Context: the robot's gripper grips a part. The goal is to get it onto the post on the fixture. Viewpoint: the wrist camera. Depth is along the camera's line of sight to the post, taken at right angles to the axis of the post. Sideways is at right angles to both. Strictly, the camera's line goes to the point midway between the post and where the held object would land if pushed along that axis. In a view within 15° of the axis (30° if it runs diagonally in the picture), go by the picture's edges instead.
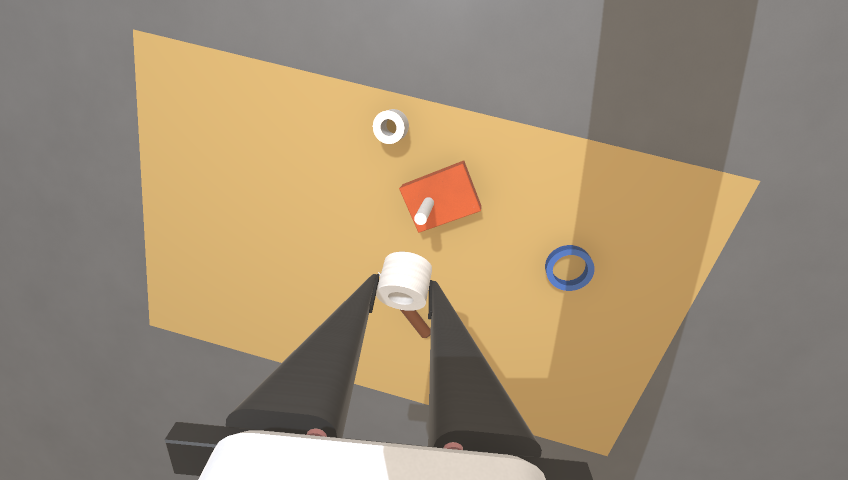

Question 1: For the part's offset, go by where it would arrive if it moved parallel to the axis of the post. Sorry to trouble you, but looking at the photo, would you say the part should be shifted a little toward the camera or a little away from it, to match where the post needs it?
away

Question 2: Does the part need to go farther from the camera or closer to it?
Farther from the camera, by 6 mm.

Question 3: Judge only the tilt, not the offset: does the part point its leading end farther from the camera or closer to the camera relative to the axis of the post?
Closer

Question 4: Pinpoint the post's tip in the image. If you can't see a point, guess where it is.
(420, 219)

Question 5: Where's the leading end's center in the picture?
(408, 265)

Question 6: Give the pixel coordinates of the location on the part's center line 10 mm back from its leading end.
(404, 283)

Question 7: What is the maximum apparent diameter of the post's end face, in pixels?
12

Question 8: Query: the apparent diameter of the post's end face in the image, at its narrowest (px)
12

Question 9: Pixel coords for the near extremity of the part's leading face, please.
(417, 254)

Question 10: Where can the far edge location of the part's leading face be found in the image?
(400, 275)

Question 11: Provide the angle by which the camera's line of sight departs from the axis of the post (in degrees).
20

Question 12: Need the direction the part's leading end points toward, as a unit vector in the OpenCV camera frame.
[0.17, -0.80, 0.57]

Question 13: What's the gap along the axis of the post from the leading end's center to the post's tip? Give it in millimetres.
79 mm

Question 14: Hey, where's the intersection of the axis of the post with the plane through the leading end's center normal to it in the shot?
(394, 270)

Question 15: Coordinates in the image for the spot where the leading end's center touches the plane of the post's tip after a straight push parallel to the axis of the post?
(430, 214)

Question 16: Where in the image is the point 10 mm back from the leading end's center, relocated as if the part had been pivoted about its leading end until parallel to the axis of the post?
(404, 274)
